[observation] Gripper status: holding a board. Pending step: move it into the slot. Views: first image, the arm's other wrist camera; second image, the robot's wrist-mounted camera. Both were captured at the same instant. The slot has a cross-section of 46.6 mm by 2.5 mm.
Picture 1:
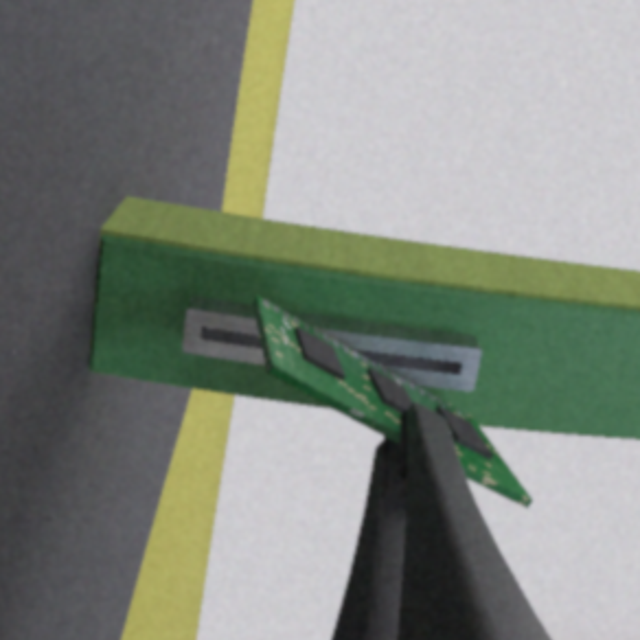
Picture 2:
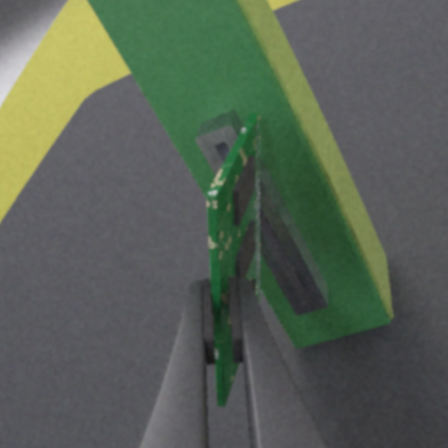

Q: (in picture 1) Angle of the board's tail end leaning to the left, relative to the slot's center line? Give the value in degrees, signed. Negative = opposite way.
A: -7

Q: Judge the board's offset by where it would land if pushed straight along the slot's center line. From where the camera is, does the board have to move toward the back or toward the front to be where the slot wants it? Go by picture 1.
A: front

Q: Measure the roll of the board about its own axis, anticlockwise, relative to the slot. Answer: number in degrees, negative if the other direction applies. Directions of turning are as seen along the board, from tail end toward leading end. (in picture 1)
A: -24

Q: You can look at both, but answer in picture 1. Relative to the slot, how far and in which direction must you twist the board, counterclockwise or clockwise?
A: Twist it 24° counterclockwise.

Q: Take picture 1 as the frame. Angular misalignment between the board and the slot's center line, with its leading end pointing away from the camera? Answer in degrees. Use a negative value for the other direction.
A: 3

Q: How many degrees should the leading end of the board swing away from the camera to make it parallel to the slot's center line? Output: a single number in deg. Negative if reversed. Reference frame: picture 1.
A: -3
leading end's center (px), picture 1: (366, 362)
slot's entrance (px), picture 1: (332, 352)
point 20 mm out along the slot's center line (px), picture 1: (333, 400)
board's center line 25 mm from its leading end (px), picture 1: (394, 417)
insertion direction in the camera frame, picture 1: [-0.08, -0.14, 0.99]
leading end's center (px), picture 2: (256, 213)
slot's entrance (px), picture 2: (267, 229)
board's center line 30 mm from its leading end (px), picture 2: (223, 298)
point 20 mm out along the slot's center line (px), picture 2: (260, 289)
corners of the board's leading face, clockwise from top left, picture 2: (251, 114), (259, 114), (259, 298), (253, 297)
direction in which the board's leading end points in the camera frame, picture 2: [0.24, -0.53, 0.81]
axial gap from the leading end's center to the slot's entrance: 2.0 mm
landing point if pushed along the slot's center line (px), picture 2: (256, 208)
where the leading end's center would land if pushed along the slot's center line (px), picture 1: (365, 358)
